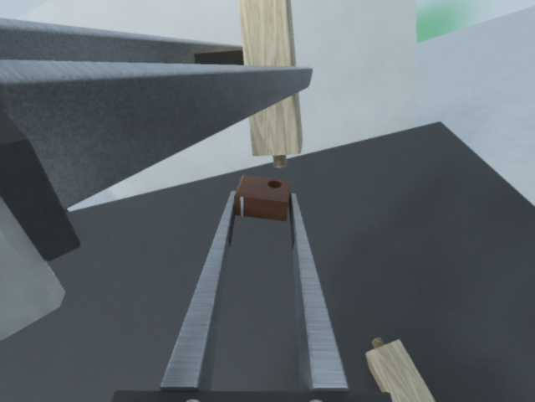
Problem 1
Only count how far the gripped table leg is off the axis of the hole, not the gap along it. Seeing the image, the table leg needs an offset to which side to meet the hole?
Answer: The left
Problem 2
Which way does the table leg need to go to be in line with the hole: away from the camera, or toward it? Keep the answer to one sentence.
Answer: It needs to go away from the camera.
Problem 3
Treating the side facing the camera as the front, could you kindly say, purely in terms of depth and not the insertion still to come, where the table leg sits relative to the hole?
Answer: In front of it
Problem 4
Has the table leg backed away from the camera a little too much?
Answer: No
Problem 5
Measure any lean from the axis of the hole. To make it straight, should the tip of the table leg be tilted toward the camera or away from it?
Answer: The tip should be tilted 7° away from the camera.
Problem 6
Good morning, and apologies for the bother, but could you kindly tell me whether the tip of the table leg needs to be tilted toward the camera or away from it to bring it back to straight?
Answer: Away
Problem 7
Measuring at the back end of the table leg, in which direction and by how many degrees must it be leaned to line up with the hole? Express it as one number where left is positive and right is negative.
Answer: -9°
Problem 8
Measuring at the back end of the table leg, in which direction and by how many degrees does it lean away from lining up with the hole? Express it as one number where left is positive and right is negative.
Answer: +9°
